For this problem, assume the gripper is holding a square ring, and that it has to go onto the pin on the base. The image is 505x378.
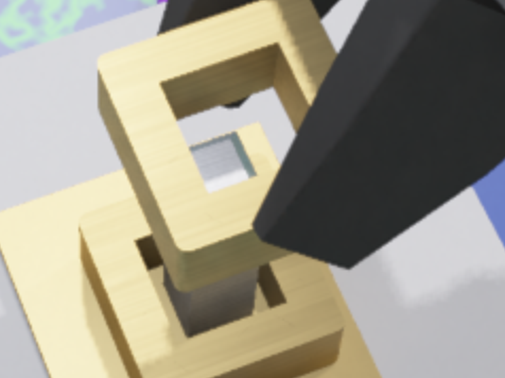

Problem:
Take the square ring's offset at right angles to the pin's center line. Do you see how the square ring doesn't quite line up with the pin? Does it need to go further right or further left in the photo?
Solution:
It needs to go further left.
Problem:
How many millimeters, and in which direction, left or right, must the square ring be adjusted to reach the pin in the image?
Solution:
3.5 mm, left
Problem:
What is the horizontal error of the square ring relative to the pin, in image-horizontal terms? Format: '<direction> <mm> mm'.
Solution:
right 3.5 mm
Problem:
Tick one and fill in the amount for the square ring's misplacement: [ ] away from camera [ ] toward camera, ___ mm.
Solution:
Away from camera, 1.5 mm
